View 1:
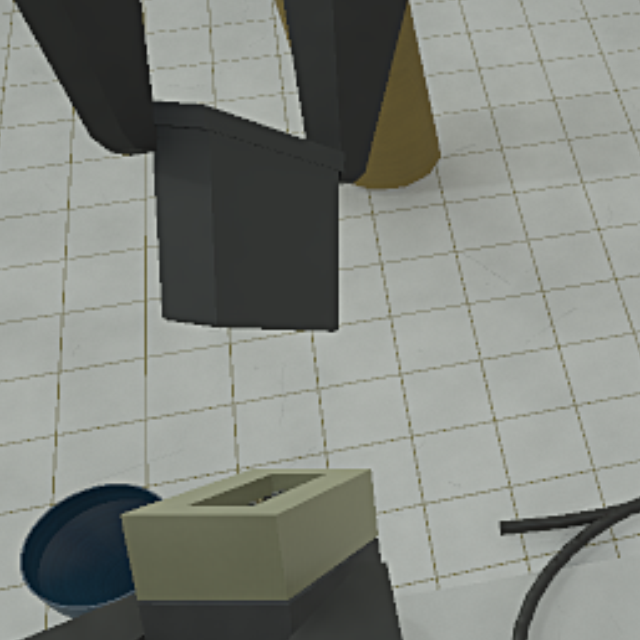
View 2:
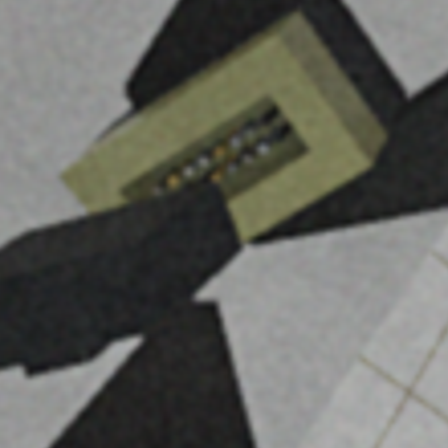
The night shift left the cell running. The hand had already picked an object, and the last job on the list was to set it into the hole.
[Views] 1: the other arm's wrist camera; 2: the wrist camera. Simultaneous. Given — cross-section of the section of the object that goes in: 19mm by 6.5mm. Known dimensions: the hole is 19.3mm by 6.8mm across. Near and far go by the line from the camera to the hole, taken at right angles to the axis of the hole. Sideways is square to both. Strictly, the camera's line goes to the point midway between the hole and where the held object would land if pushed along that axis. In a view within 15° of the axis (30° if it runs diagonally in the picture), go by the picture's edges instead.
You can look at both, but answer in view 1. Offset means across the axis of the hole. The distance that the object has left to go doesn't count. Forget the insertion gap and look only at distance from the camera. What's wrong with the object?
Too far from the camera.
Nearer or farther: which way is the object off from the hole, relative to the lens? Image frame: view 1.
Farther
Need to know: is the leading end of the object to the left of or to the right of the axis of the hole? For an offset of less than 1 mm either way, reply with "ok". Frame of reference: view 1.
Right
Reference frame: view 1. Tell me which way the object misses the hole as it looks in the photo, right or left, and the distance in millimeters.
Right, 2 millimeters
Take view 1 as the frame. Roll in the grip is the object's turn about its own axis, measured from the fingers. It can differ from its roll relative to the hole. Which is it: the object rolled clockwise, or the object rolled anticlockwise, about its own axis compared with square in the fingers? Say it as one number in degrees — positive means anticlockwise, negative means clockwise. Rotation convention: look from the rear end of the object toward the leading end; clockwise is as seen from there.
15.4
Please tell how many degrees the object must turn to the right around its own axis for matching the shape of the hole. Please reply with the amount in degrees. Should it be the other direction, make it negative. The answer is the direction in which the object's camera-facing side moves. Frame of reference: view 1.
15.3
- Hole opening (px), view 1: (262, 488)
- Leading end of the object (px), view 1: (257, 326)
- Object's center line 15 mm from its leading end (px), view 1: (253, 177)
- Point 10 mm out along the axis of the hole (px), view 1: (249, 398)
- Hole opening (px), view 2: (213, 170)
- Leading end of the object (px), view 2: (135, 238)
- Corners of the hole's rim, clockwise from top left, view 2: (117, 189), (269, 93), (312, 151), (161, 243)
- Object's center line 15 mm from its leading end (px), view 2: (58, 296)
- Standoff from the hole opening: 18 mm
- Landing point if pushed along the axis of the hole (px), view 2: (193, 168)
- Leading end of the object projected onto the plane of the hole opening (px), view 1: (279, 486)
